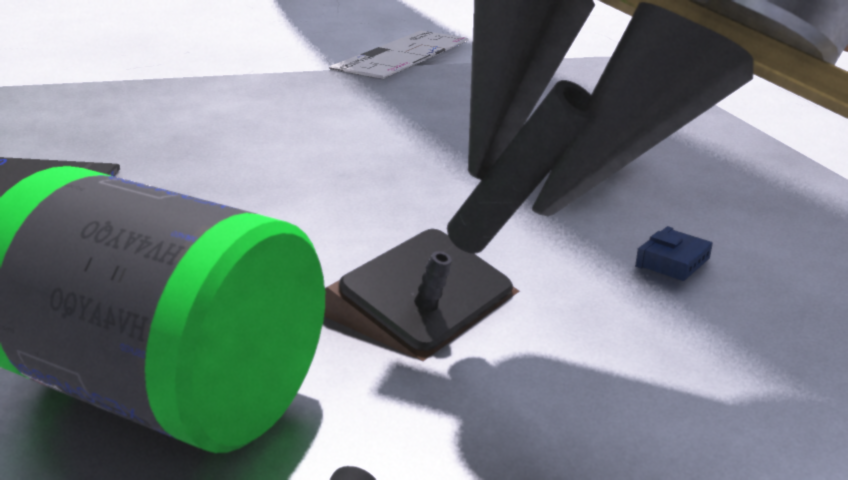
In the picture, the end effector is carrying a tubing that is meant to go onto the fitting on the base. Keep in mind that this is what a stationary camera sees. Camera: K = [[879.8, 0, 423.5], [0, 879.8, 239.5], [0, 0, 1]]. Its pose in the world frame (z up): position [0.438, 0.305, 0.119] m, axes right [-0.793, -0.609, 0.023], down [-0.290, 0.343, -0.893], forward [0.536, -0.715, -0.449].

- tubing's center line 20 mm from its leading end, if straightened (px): [490, 166]
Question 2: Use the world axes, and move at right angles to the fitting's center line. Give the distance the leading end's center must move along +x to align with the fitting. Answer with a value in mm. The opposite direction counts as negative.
2.9
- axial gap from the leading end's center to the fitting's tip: 7.8 mm
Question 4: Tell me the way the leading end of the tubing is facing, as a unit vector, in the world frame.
[0.54, -0.01, -0.84]
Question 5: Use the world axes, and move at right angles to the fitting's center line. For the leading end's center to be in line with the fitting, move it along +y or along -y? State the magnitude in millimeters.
2.2 mm +y
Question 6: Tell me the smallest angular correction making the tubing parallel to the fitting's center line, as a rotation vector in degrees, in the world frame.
[0, 16, 0]
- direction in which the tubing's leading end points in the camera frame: [-0.45, 0.59, 0.67]
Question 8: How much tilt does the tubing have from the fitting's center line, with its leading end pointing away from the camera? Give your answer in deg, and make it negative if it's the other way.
7.6
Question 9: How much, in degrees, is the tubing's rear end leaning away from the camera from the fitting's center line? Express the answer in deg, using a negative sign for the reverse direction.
-7.6
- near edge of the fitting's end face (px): [439, 263]
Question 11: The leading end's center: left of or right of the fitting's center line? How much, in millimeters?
3.7 mm right
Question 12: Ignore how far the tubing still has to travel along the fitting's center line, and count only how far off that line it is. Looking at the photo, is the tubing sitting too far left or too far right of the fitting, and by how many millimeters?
Too far right, 3.7 mm
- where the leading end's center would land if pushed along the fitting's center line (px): [456, 261]
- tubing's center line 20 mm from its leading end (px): [509, 182]
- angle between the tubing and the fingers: 33.7°
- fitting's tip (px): [441, 257]
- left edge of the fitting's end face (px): [432, 254]
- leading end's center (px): [465, 236]
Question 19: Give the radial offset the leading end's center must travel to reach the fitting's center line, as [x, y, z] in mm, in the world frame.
[2.9, 2.2, 0.9]
